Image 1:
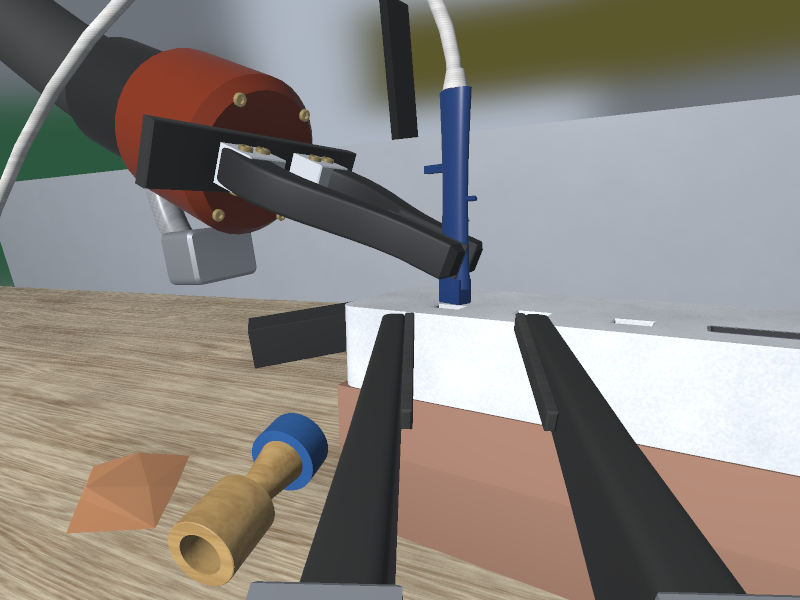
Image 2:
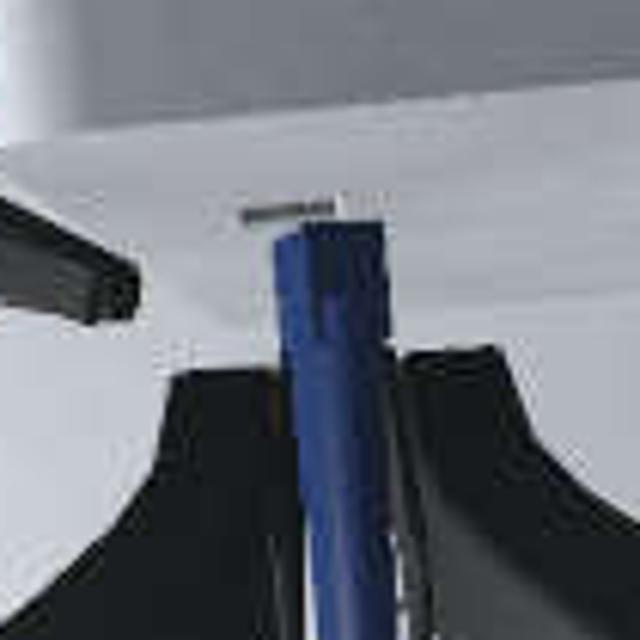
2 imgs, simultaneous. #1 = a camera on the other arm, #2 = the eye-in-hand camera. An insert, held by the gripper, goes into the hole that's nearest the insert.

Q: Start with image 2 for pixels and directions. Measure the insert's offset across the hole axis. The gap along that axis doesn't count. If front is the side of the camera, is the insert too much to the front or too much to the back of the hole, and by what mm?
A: Too much to the back, 1.4 mm.

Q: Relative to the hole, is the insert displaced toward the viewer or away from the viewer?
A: Away from the viewer

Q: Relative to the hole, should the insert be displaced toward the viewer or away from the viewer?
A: Toward the viewer

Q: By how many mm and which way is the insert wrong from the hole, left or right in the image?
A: 2.3 mm right
